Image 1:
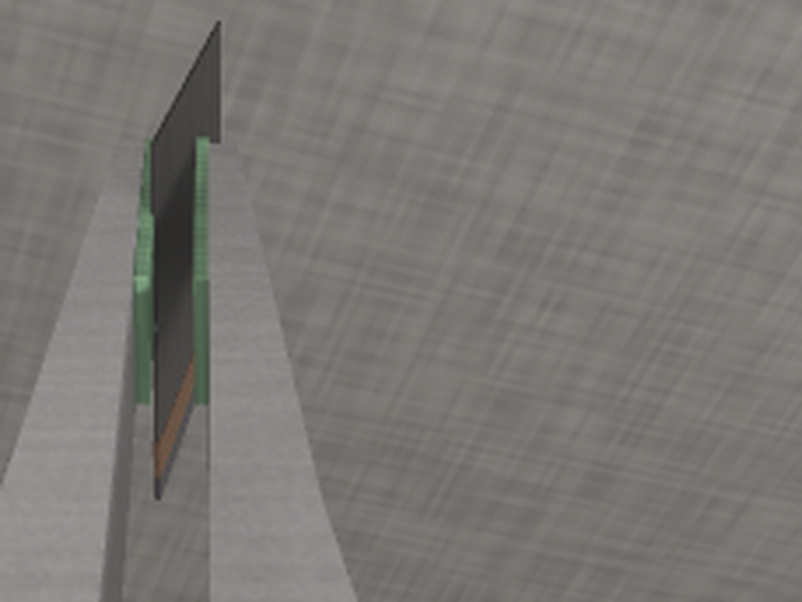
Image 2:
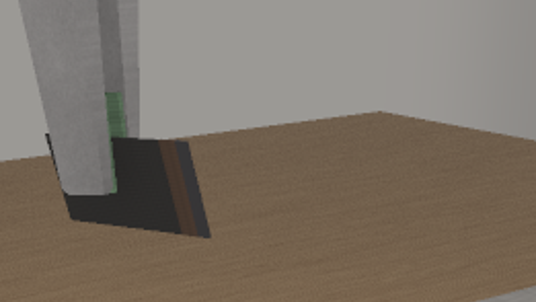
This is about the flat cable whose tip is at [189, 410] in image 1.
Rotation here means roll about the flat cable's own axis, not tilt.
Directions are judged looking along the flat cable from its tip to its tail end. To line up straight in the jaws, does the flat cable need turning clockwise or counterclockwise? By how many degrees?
clockwise, 16°
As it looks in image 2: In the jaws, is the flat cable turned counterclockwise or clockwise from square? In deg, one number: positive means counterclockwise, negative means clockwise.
16
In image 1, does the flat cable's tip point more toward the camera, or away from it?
away
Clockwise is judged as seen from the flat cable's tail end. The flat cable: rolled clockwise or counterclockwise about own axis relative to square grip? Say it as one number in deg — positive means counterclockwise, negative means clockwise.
-16
